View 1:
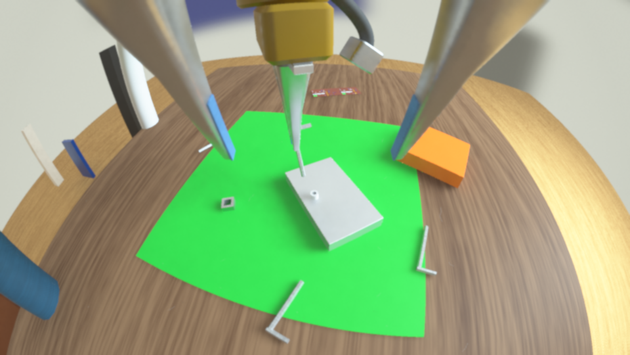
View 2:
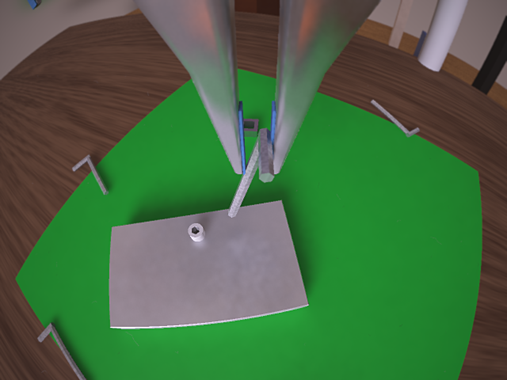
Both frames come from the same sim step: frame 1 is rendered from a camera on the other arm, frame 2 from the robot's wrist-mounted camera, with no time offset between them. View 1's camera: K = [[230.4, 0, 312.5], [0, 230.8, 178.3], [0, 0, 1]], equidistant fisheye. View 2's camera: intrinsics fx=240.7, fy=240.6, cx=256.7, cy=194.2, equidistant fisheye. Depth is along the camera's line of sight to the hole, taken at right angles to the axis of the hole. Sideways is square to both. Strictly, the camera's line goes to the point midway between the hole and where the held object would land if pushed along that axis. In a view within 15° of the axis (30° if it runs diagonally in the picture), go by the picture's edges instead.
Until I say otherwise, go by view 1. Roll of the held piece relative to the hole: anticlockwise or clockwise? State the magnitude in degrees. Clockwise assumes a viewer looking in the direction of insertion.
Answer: Unclear from this view: probably between 16° clockwise and 14° anticlockwise. A closer look or another angle would help.

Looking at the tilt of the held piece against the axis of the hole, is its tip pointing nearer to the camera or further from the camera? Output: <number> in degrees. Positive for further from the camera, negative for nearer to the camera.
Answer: -16

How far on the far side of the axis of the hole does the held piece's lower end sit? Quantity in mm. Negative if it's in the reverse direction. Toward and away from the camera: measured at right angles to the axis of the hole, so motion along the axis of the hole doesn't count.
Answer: 18.9

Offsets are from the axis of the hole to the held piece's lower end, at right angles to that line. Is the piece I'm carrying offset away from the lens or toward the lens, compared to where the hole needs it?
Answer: It's offset away from the lens.
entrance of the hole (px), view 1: [314, 193]
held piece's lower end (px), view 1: [303, 176]
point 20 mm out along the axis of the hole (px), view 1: [313, 179]
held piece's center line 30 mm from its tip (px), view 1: [297, 151]
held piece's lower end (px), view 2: [231, 214]
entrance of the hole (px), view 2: [195, 230]
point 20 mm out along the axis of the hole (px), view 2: [186, 214]
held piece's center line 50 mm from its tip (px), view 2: [260, 146]
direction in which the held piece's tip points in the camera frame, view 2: [-0.30, 0.56, 0.77]
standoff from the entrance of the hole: 7.9 mm
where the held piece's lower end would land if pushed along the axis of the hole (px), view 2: [233, 220]
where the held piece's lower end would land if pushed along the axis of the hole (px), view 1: [303, 181]
